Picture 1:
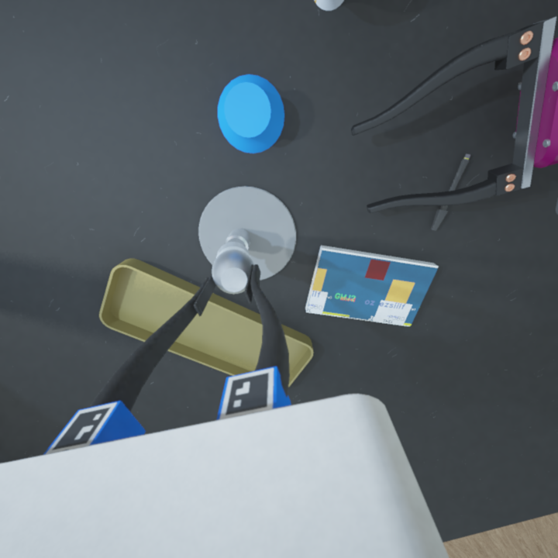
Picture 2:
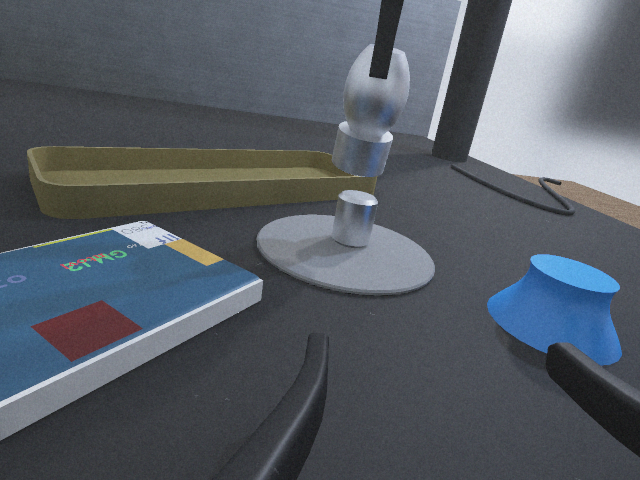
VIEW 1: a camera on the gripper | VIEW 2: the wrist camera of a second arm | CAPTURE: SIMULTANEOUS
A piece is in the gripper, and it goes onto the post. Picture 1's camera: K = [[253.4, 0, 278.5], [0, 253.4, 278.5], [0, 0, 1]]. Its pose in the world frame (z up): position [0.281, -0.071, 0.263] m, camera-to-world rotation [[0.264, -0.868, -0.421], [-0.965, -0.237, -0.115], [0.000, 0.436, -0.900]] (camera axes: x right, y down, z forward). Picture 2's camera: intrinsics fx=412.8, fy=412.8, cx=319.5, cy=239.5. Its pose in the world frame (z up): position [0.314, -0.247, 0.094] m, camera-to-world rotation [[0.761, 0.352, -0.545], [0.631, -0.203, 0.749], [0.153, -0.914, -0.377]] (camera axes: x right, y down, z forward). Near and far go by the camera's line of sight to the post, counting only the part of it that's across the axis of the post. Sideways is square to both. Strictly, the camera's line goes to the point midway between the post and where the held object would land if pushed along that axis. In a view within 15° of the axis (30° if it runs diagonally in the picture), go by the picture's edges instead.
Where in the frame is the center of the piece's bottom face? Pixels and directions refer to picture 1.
(233,257)
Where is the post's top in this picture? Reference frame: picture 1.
(235,247)
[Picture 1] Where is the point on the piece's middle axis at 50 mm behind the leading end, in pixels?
(234,275)
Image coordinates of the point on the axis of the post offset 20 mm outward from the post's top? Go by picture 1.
(232,254)
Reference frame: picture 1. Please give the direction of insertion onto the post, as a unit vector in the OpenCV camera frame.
[0.00, -0.44, 0.90]
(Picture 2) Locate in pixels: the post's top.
(358,195)
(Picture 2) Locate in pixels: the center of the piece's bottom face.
(357,165)
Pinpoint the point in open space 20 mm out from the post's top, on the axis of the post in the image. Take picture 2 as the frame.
(365,160)
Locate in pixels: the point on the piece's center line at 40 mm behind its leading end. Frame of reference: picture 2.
(375,92)
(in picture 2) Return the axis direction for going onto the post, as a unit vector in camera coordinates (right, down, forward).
[-0.15, 0.91, 0.38]
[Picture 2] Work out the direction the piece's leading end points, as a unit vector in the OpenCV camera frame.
[-0.18, 0.81, 0.56]
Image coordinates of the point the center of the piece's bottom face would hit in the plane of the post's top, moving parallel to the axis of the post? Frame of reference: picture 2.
(352,193)
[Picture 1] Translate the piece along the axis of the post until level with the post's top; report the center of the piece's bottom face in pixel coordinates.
(236,251)
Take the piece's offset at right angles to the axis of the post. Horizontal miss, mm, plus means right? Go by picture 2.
-4.0 mm
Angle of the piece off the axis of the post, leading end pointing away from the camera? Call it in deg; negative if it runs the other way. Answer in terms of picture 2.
11
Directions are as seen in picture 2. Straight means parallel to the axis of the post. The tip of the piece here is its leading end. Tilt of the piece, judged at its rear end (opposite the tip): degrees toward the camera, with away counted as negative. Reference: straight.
11°
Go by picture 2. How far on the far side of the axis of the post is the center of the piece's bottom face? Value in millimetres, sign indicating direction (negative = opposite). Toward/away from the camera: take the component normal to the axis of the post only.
1.1
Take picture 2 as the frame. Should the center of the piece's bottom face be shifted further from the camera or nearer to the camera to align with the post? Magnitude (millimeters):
Nearer, 1.1 mm
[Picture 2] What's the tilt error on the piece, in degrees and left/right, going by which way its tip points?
3° left
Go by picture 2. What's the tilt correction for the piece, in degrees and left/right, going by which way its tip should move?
3° right
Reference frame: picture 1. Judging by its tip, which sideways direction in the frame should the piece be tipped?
Right
